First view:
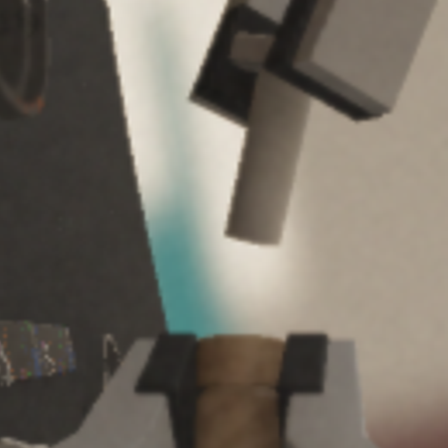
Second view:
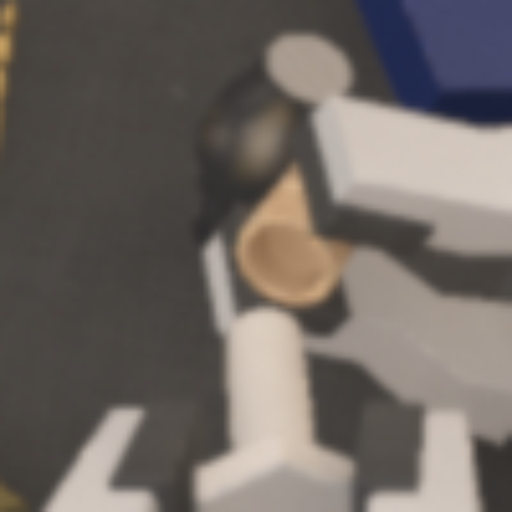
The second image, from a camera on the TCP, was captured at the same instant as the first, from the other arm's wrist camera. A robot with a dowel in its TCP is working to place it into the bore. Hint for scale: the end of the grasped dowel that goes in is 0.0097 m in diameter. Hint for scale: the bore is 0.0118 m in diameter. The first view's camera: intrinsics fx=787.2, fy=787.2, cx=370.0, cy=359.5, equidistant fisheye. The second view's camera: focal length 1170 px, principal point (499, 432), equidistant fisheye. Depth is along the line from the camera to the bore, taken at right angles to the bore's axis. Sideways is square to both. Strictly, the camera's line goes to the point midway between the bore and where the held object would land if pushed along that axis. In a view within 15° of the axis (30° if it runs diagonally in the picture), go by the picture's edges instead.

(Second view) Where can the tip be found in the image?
(263, 339)
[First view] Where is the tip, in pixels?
(251, 240)
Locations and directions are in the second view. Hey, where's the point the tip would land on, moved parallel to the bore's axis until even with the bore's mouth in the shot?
(309, 271)
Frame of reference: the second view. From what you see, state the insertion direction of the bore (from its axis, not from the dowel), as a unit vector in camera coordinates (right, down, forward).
[0.24, -0.64, 0.73]
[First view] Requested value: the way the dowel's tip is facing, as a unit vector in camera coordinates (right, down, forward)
[-0.23, 0.94, 0.25]
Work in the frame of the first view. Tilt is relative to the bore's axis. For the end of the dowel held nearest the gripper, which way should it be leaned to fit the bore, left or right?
left
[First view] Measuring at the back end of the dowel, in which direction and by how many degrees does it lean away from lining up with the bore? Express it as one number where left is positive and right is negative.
-9°
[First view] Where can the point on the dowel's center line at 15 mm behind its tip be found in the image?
(270, 152)
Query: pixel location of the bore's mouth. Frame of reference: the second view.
(284, 262)
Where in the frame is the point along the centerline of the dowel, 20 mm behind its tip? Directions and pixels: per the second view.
(273, 447)
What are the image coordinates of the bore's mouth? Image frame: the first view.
(242, 341)
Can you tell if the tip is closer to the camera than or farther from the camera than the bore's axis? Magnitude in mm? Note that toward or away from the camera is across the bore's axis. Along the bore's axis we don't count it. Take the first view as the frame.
3.7 mm closer
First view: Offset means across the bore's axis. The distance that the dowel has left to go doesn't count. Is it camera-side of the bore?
Yes.
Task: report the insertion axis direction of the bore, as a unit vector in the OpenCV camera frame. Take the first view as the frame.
[0.00, 0.99, -0.14]
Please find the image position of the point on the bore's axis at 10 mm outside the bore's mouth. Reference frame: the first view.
(244, 282)
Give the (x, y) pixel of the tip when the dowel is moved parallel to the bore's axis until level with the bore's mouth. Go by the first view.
(248, 337)
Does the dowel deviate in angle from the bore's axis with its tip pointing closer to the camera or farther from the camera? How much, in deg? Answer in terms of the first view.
24° farther
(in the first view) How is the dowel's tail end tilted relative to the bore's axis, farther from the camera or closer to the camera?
Closer
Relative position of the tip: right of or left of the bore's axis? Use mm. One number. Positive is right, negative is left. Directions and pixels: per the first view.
1.1
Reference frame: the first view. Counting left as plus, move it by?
1.1 mm
